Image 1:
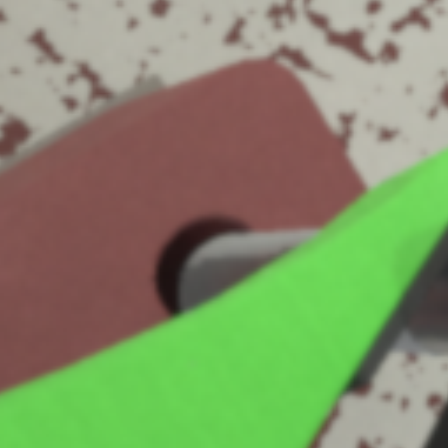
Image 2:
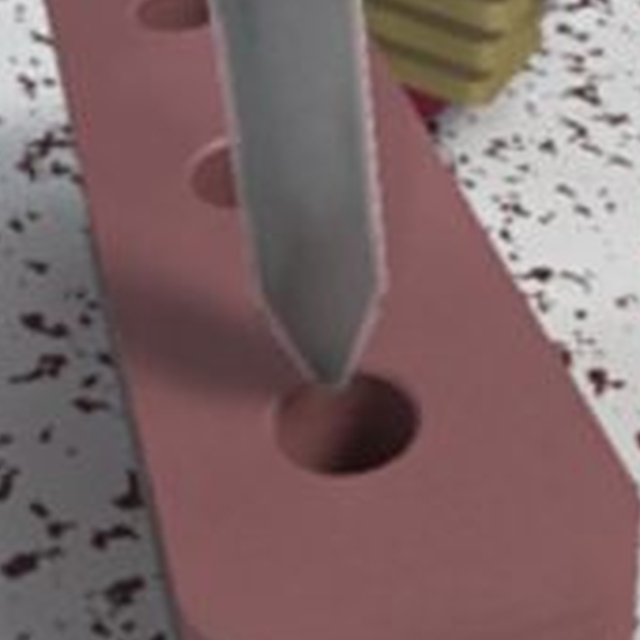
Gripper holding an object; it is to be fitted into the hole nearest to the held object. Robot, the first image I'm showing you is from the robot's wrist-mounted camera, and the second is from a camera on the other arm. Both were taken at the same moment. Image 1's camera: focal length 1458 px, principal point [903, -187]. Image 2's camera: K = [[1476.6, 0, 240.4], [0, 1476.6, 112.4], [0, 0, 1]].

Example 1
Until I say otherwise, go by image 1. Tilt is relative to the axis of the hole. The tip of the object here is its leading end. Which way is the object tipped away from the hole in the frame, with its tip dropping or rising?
rising
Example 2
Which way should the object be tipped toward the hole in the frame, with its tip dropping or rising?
dropping
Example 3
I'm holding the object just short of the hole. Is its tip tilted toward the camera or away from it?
Away from the camera.
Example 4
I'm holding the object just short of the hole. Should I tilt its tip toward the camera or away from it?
Toward the camera.
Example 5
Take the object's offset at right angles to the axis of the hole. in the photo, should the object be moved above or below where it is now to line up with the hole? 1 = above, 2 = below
1
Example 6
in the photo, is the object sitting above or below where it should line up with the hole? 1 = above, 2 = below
2
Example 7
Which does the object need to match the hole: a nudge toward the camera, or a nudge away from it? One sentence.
It needs a nudge away from the camera.
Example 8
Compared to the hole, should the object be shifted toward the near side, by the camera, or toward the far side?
Toward the far side, 1.5 mm.
